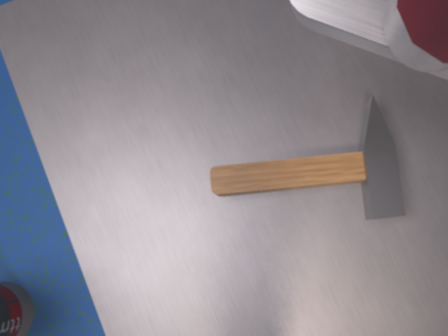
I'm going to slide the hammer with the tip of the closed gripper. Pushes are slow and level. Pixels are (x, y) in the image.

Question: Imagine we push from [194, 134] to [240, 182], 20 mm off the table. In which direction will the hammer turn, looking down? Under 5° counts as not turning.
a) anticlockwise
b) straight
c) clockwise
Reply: a
